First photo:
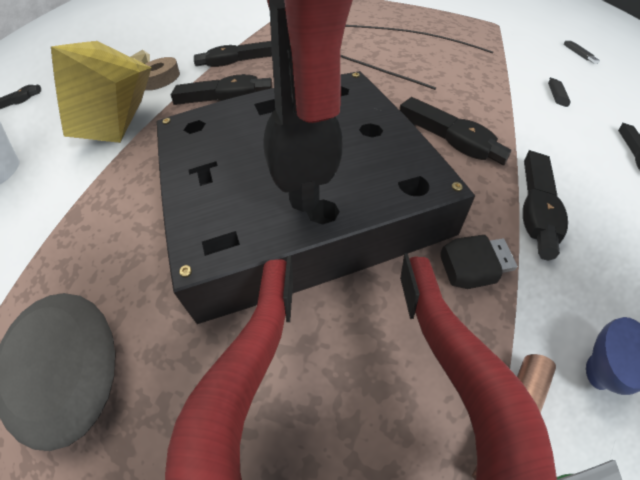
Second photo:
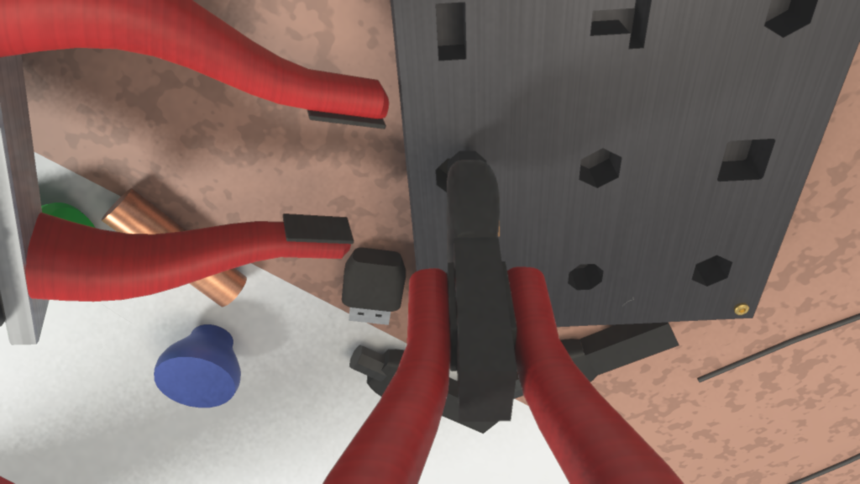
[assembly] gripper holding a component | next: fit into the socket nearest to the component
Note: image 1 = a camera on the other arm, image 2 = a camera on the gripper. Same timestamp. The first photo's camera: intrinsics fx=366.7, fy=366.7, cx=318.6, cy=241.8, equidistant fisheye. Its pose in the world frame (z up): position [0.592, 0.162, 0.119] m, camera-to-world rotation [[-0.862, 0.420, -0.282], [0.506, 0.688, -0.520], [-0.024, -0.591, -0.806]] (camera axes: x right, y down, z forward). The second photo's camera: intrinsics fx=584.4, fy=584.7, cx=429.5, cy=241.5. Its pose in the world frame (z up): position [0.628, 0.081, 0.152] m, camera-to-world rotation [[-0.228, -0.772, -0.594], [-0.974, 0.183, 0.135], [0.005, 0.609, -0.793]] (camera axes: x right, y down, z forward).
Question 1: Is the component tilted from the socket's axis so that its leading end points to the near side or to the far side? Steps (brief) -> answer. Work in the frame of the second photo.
If it were straight, the component would be seen about 30° from end-on
It's seen about 33° from end-on
Its rear end leans 33 - 30 = 3° to the far side, so its leading end points to the near side
Final answer: Near side
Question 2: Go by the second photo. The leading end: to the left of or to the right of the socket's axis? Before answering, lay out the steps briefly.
Leading end at (466, 166), socket at (456, 176)
Gap along the axis ≈ 5.1 mm
Pushed straight in, it lands at (465, 156)
Its miss has a component of 10.5 px right
Scale that way ≈ 4.02 px/mm
Offset = 10.5 / 4.02 = 2.6 mm
Final answer: Right
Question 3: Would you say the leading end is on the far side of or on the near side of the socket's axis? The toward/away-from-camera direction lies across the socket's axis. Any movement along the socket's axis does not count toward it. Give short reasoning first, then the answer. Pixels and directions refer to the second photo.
The second photo: leading end at (466, 166), socket at (456, 176)
The first photo: leading end at (304, 201), socket at (322, 211)
Let g be the gap along the axis, d the offset away from the second photo's camera, and s the offset to the right in the second photo
s ≈ 2.6 mm
In the second photo it looks -2.1 mm out along the axis: 0.52 g + 0.86 d - 0.01 s = -2.1
In the first photo it looks -6.1 mm across the axis (right is positive): 0.92 d - 0.39 s = -6.1
Solving: g = 5.2 mm, d = -5.5 mm
Final answer: Near side
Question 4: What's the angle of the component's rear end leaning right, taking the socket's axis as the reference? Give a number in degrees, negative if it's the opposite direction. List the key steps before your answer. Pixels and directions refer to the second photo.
Leading end at (466, 166)
50 mm back along its center line: (480, 323)
If it were straight, that would be at (482, 314)
The difference has a component of 3.1 px left
At about 5.82 px/mm, that's 3.1 / 5.82 = 0.5 mm
Its rear end leans asin(0.5 / 50) = 1° that way, so its leading end points right
Final answer: -1
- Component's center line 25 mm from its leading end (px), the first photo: (303, 140)
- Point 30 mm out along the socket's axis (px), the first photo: (321, 141)
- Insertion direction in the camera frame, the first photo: [0.02, 0.59, 0.81]
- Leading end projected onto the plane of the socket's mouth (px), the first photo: (304, 211)
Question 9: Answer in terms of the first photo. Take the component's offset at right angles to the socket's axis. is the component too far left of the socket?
yes
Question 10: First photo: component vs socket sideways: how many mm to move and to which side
6.1 mm, right
